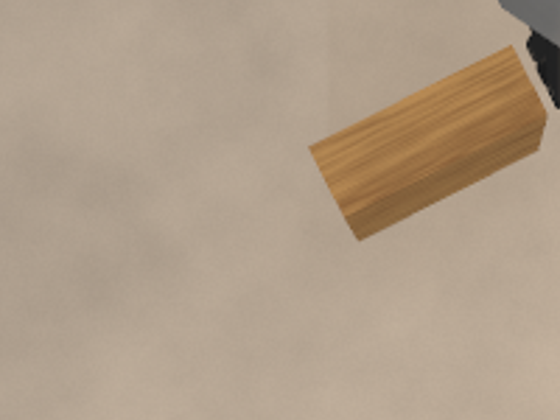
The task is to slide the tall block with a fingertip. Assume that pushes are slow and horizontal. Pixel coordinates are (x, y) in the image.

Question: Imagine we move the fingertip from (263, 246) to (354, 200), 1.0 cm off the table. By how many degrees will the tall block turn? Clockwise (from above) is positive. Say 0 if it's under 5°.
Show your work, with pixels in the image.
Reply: In the image, it goes mostly right.
The center of mass is at (430, 149). Projected to the push's height, it's at (432, 160).
The push's line passes through the center of mass.
Pushing right, through the center of mass, slides it with almost no turn.
Answer: 0
